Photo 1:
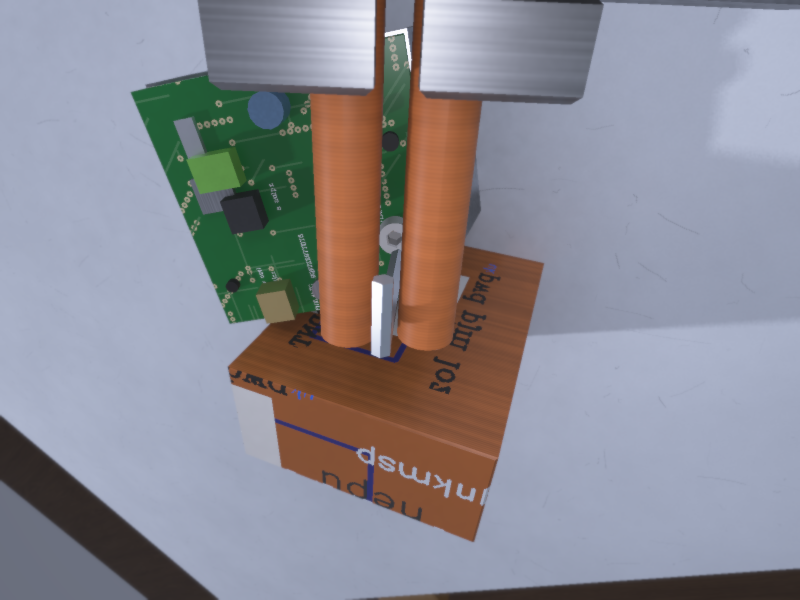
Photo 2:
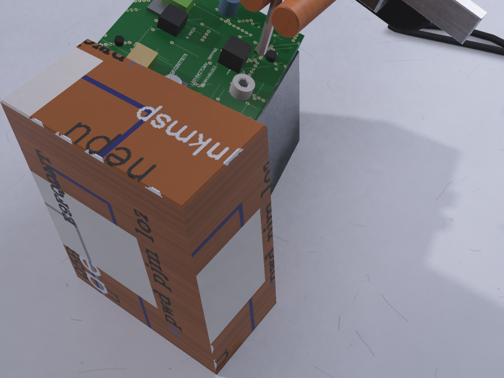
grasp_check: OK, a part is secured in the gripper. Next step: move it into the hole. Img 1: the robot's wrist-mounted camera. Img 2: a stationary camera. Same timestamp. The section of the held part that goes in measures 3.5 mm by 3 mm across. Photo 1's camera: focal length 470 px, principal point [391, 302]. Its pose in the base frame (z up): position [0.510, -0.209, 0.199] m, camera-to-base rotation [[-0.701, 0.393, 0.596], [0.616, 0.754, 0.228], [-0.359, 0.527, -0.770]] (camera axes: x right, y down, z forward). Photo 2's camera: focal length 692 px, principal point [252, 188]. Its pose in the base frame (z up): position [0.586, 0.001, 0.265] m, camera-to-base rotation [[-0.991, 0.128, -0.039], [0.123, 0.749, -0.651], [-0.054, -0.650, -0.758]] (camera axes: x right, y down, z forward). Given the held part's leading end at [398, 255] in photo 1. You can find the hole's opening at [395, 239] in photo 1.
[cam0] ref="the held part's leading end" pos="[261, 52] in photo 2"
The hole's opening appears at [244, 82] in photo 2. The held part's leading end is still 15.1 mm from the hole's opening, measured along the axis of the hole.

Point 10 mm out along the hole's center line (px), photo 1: [394, 255]
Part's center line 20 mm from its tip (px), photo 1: [389, 301]
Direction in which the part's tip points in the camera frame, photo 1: [0.09, -0.51, 0.86]
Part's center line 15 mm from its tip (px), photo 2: [270, 20]
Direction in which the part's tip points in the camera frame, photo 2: [-0.20, 0.56, 0.80]
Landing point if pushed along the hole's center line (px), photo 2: [249, 80]
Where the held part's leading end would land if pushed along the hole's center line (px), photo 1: [398, 230]
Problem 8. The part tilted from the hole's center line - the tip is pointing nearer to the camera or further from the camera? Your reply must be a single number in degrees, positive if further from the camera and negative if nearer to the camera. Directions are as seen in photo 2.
-1
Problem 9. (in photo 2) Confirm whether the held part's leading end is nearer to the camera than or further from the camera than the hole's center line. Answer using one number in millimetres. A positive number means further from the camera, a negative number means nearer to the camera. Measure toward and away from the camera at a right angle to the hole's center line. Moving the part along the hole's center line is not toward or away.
2.0
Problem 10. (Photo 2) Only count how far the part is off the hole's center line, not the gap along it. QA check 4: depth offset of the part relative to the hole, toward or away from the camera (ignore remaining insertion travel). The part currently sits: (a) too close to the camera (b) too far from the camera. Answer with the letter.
b
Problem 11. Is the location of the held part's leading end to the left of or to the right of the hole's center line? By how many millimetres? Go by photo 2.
1.5 mm right
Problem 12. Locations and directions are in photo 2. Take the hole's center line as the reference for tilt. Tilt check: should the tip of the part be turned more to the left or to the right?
left
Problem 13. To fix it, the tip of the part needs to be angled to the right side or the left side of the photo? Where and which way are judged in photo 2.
It needs to be angled to the left side.
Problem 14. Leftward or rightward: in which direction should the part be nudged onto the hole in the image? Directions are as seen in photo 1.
Leftward
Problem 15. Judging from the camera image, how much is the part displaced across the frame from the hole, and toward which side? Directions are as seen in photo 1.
0.8 mm toward the right
